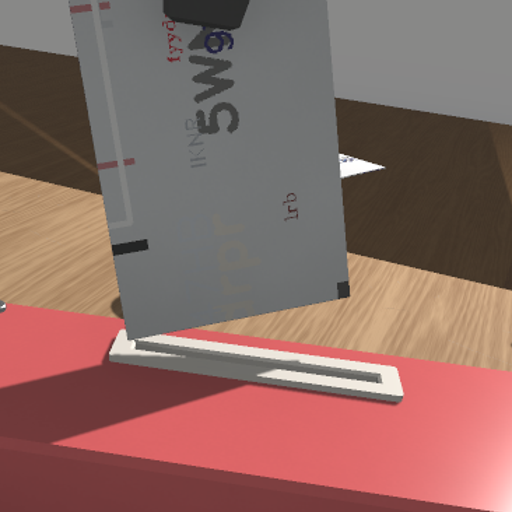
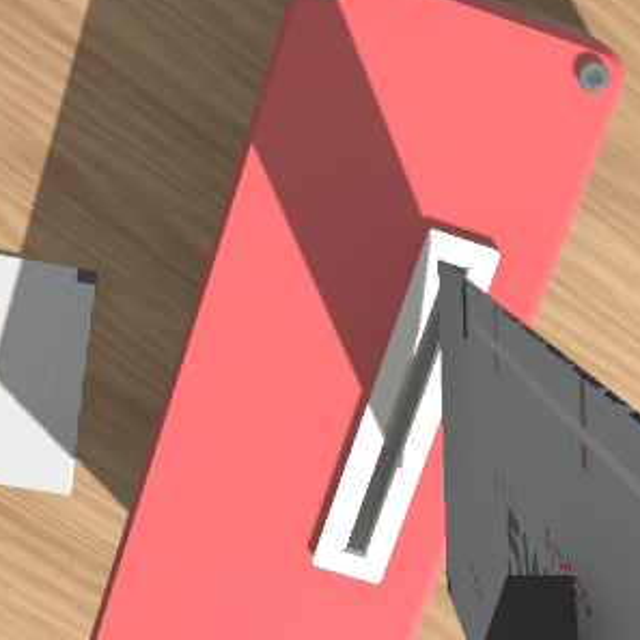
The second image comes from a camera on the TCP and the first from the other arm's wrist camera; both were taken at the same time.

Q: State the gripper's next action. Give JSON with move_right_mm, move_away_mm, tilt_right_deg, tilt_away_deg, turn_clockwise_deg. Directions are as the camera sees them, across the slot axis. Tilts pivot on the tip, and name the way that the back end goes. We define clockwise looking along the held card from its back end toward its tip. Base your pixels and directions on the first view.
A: {"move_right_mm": 4.5, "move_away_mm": -6.4, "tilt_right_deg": 14, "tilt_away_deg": -10, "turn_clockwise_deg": 20}
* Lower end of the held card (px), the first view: [241, 318]
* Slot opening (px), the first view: [254, 361]
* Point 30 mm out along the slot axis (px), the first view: [273, 238]
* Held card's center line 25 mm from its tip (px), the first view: [227, 211]
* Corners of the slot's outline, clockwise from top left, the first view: [136, 341], [378, 374], [379, 381], [133, 347]
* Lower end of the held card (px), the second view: [444, 423]
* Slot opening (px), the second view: [403, 413]
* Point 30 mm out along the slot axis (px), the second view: [379, 522]
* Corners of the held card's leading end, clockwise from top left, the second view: [437, 268], [442, 267], [451, 578], [446, 579]
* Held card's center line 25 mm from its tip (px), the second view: [478, 483]
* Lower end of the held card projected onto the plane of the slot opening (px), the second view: [447, 401]
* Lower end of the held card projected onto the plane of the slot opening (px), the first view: [237, 345]

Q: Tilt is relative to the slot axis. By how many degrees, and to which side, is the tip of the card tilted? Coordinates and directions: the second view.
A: 12° to the left

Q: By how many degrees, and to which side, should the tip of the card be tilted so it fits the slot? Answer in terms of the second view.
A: 12° to the right
